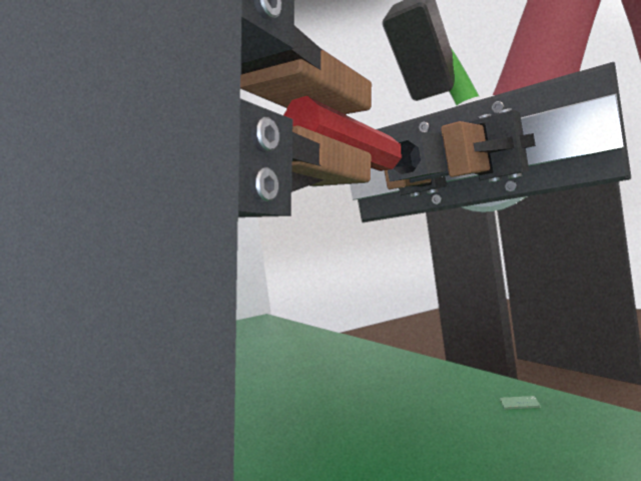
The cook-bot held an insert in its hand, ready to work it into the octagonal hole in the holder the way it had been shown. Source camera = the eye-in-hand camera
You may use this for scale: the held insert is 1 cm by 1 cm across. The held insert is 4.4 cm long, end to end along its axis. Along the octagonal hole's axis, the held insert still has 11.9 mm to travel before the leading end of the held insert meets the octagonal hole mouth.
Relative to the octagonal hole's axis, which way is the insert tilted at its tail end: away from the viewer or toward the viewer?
Away
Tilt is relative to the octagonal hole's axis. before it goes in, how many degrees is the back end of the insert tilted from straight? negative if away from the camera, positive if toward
-2°
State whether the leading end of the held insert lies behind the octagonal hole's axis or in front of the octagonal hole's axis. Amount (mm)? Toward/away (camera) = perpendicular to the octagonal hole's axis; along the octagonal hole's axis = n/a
Behind, 1.4 mm
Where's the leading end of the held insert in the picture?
(385, 154)
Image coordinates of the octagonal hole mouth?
(404, 157)
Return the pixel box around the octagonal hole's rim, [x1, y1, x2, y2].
[389, 140, 420, 174]
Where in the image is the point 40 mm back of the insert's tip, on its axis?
(310, 123)
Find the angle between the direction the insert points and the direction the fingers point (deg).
0°
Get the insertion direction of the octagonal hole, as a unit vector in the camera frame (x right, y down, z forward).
[0.53, -0.17, 0.83]
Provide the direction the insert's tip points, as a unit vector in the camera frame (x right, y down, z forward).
[0.55, 0.02, 0.83]
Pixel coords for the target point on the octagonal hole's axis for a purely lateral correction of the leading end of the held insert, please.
(389, 158)
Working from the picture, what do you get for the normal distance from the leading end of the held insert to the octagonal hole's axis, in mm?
1.9 mm
